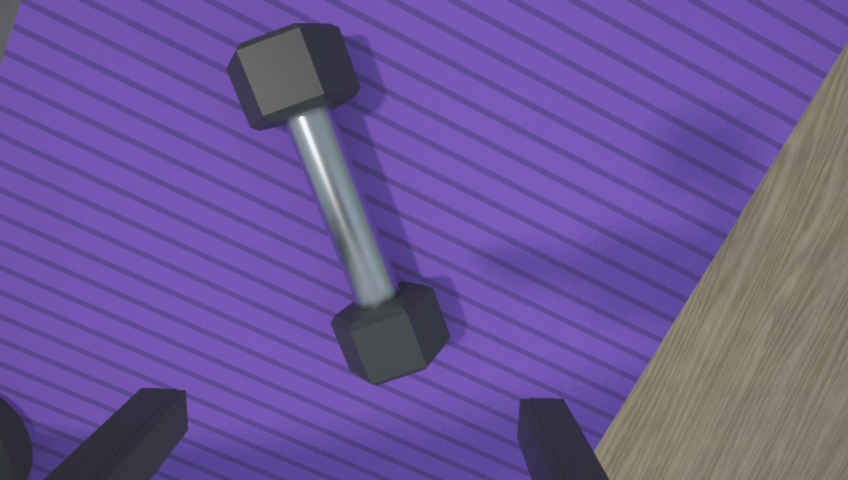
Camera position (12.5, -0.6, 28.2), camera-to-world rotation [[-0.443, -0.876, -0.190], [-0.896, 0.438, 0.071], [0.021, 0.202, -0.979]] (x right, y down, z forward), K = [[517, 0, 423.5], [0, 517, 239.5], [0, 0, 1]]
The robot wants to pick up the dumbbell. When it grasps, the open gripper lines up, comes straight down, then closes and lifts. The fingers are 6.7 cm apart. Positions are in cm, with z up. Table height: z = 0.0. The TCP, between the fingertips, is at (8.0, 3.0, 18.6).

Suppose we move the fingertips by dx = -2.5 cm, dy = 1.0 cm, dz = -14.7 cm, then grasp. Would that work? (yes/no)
no
